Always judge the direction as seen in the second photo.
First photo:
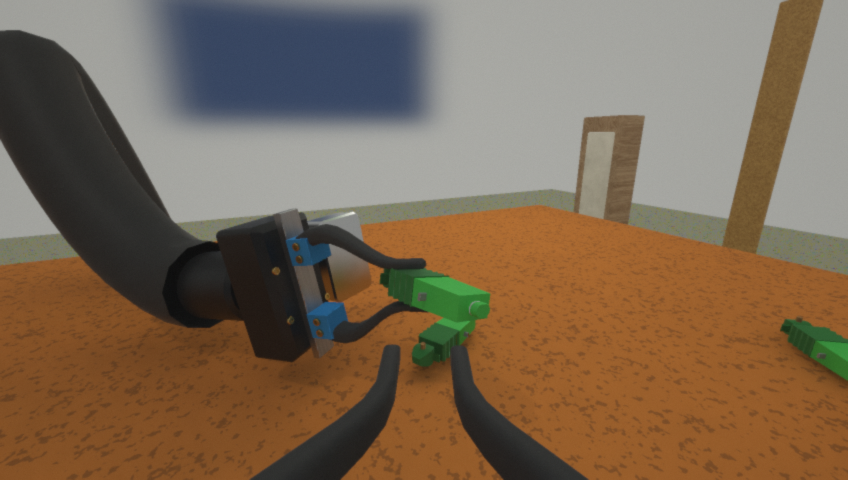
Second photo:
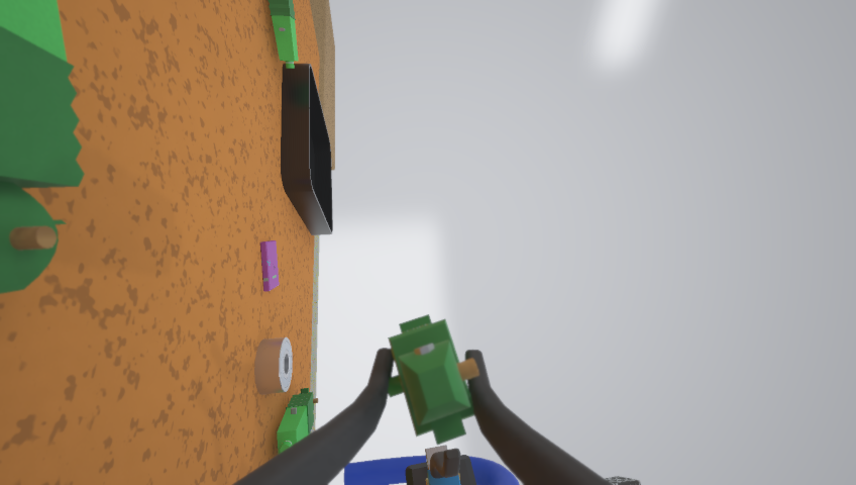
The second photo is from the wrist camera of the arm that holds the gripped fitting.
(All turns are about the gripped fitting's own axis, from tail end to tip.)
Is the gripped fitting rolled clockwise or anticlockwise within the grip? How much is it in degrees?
anticlockwise, 18.9 degrees
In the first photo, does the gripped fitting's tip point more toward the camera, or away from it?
toward
